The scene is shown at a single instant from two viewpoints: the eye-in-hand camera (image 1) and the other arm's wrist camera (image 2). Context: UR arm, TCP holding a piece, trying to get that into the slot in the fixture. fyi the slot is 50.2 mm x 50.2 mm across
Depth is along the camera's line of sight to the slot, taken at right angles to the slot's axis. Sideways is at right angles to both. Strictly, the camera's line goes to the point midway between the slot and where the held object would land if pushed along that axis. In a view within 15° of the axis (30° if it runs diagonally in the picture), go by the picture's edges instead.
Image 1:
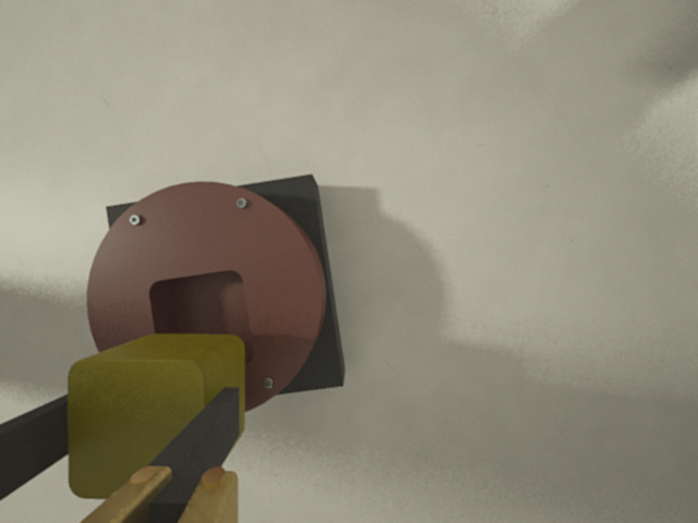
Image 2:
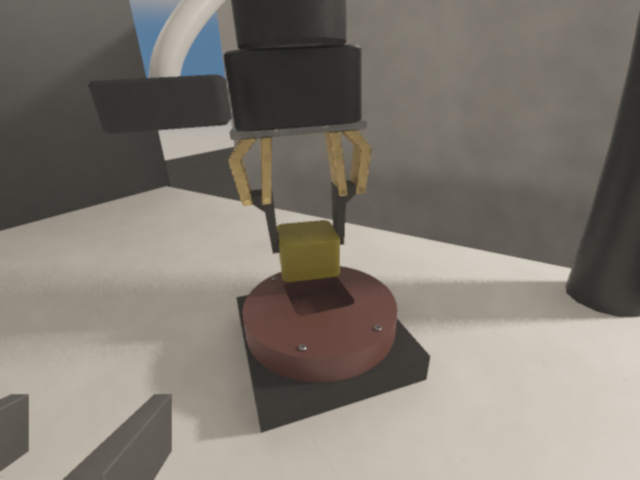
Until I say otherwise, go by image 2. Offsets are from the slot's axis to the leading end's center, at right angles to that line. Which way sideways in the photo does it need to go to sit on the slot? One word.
right
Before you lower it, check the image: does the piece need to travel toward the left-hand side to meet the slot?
No
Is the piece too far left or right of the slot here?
left
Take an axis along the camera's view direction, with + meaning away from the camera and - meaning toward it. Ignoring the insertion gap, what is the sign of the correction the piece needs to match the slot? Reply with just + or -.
-
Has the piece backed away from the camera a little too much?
Yes
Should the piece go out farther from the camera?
No
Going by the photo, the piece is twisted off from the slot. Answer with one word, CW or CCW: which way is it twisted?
CW
